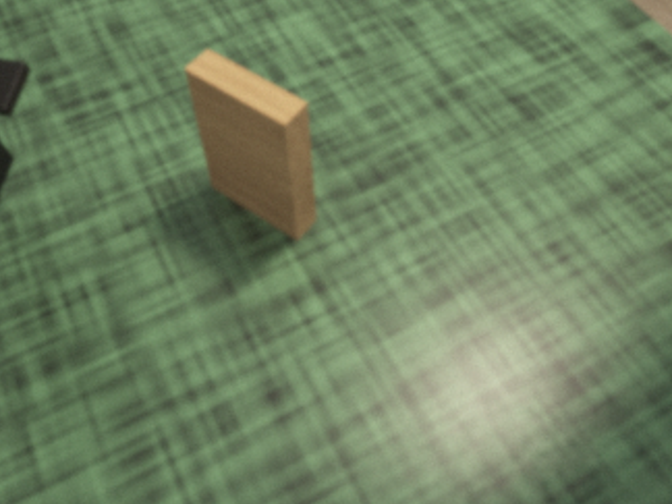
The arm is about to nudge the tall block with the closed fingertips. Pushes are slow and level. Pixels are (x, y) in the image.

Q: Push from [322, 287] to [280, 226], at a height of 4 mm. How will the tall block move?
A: It slides, and turns counterclockwise by about 10° (seen from above).
